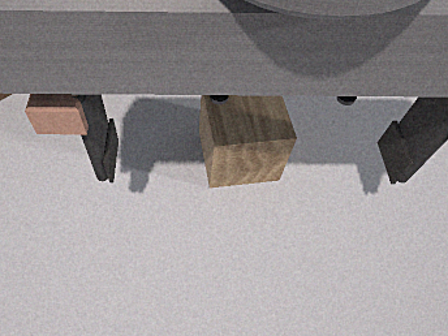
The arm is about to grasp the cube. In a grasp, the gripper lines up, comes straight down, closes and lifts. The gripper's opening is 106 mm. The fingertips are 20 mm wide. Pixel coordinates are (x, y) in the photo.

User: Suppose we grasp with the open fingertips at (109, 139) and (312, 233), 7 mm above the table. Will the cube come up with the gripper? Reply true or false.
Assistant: false
